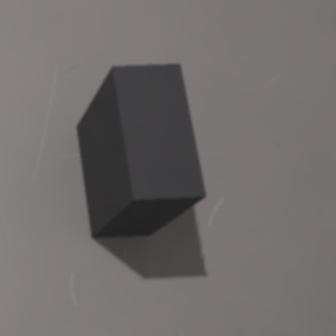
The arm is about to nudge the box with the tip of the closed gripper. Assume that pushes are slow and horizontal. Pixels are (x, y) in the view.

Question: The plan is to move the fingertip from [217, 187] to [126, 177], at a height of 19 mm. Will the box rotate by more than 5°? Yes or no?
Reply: Yes
